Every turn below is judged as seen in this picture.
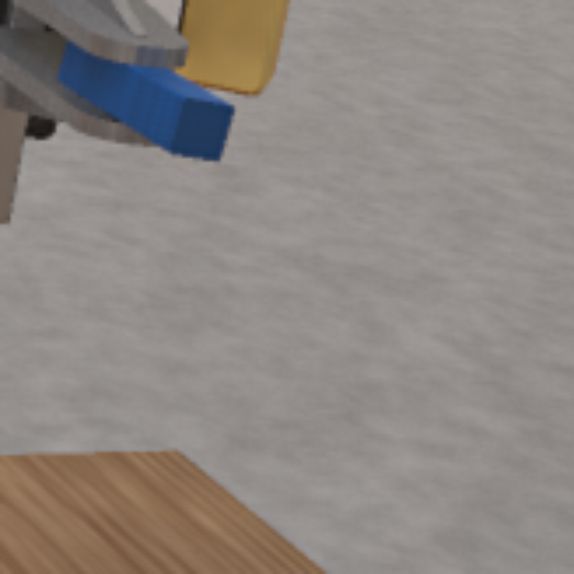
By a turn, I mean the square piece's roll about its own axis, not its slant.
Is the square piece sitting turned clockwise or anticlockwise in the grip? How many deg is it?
5.3° clockwise
